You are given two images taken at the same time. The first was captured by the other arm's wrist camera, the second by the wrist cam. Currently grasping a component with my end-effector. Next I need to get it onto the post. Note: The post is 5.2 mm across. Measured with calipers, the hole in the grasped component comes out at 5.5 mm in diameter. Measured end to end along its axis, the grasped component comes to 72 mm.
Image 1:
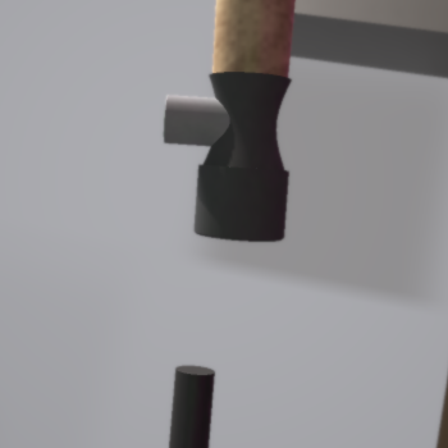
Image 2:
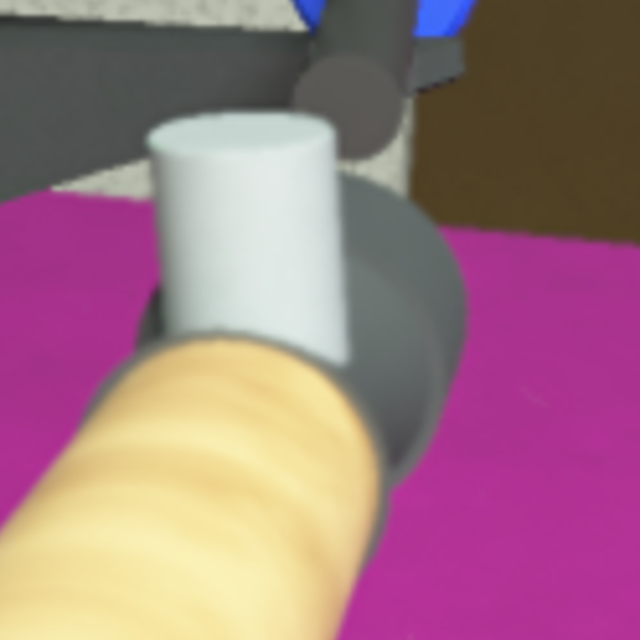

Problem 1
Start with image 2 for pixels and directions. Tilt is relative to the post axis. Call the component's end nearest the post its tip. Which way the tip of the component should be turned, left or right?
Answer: It should be turned to the left.
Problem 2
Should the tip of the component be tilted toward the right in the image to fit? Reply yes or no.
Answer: no
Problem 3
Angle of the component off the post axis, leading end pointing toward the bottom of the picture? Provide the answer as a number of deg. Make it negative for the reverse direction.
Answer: +0.7
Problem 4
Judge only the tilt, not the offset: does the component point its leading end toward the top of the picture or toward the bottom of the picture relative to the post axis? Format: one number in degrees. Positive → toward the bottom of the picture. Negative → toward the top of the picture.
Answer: +0.7
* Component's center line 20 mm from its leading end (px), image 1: (249, 84)
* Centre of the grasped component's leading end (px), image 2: (325, 307)
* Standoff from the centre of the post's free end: 17.9 mm
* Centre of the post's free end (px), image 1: (195, 370)
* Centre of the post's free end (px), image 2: (348, 108)
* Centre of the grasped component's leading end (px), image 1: (238, 236)
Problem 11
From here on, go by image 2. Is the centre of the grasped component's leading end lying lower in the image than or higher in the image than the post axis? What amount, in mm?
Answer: 4.3 mm lower
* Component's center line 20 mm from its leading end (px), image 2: (236, 473)
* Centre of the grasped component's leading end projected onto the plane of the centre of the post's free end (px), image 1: (227, 373)
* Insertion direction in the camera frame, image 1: [-0.08, 0.99, -0.06]
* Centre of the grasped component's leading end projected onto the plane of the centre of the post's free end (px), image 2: (348, 197)
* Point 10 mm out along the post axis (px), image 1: (201, 293)
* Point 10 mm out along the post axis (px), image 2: (336, 160)
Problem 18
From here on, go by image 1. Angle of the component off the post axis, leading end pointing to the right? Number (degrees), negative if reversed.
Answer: +0.6
